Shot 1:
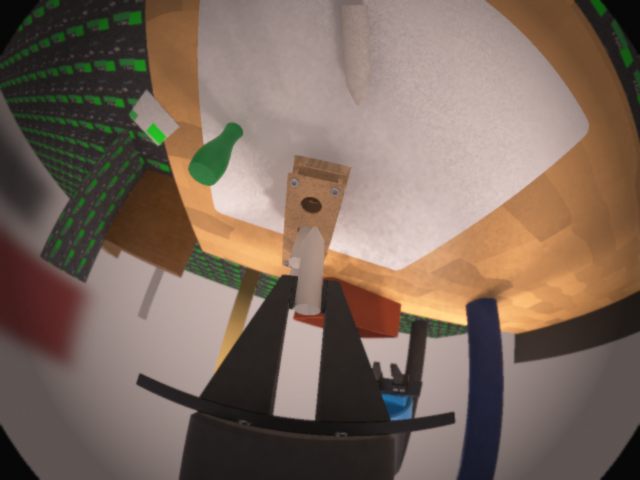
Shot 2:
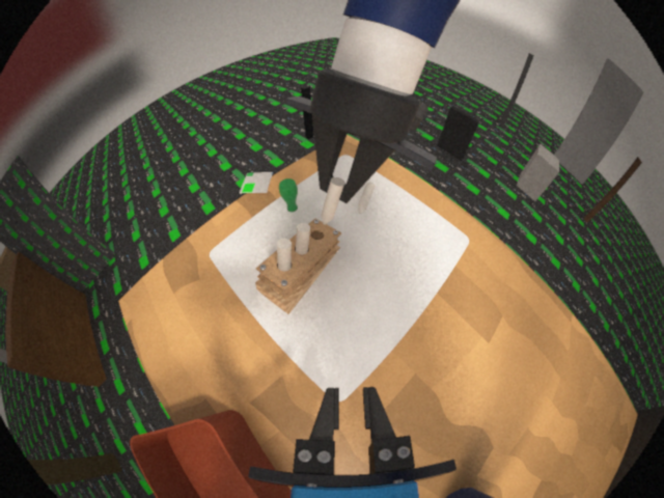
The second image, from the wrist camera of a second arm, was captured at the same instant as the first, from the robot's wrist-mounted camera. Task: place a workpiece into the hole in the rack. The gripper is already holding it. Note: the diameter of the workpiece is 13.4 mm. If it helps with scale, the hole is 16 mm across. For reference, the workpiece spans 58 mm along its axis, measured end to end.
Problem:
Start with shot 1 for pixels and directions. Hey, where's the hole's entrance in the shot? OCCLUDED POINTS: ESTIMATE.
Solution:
(311, 205)
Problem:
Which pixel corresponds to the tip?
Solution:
(315, 228)
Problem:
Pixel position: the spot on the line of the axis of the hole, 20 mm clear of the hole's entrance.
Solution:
(305, 223)
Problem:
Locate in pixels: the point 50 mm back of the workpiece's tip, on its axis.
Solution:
(308, 296)
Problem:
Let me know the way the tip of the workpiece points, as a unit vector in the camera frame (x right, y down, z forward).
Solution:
[0.05, -0.73, 0.68]
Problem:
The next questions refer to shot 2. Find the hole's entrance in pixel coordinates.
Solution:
(317, 234)
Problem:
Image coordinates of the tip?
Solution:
(324, 223)
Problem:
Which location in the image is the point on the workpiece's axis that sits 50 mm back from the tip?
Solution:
(336, 188)
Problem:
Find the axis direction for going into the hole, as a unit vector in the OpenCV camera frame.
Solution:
[-0.15, 0.67, 0.72]
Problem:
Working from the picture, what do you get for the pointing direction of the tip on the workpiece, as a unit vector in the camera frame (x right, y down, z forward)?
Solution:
[-0.23, 0.59, 0.77]
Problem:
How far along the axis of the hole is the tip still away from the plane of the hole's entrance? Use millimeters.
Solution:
22.5 mm
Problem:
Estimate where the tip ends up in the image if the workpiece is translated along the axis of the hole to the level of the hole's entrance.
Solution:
(322, 237)
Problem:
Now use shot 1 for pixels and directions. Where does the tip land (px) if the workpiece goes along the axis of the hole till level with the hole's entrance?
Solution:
(320, 208)
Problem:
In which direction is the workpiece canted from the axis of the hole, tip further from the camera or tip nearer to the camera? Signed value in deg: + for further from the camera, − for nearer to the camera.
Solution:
-1
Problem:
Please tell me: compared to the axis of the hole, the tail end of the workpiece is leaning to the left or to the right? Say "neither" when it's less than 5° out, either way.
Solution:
Right
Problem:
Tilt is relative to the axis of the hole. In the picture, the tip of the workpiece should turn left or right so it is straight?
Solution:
right
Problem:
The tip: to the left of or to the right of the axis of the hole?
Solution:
Right
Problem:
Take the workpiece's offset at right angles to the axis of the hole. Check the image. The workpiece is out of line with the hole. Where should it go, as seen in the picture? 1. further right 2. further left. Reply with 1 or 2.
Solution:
2
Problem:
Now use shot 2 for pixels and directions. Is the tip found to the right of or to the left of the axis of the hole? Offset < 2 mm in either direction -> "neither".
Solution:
Right
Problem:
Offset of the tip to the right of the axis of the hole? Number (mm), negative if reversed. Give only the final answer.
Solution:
+6.3
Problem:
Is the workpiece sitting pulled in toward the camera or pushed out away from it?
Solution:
Pulled in toward the camera, 3.7 mm.
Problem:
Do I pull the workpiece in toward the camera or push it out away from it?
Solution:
Push it out away from the camera, 3.7 mm.
